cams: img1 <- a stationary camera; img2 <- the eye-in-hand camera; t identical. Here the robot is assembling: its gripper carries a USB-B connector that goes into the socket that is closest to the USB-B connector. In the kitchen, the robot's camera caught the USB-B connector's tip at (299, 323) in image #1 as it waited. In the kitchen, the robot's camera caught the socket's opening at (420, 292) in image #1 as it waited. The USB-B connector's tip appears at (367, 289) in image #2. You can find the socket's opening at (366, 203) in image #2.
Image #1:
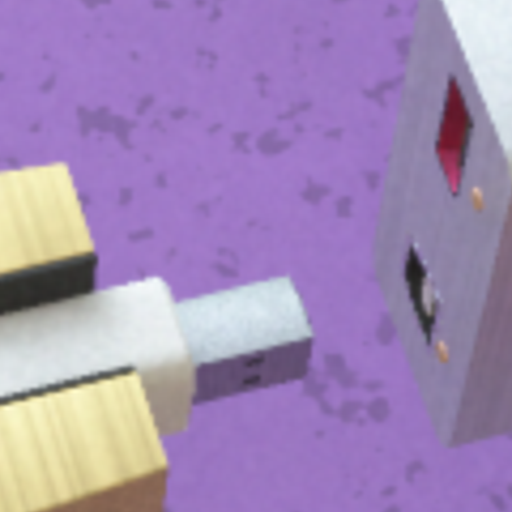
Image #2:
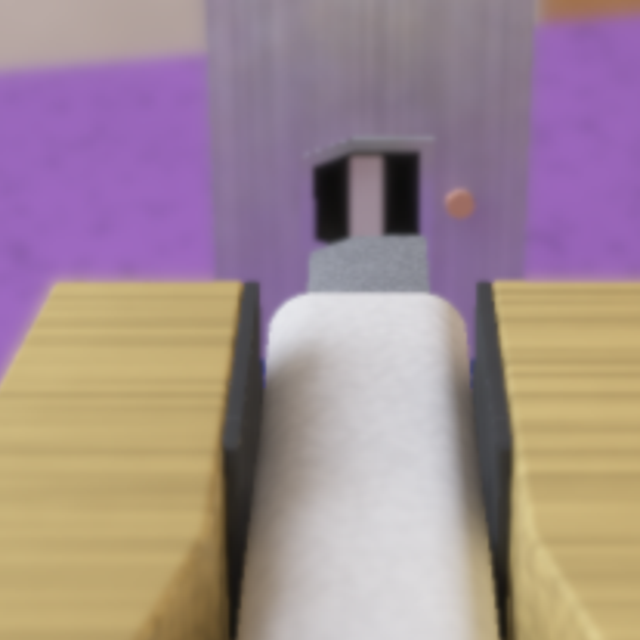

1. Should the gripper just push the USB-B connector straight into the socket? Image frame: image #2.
Yes. It's lined up and straight, so slide it straight in.

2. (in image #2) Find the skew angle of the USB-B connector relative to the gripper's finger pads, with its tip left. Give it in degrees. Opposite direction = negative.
0
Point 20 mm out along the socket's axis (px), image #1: (215, 342)
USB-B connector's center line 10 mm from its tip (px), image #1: (196, 348)
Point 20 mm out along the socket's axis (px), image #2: (366, 357)
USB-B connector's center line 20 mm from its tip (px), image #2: (367, 482)
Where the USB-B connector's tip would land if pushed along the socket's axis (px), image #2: (367, 204)
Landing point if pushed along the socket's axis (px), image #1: (420, 293)
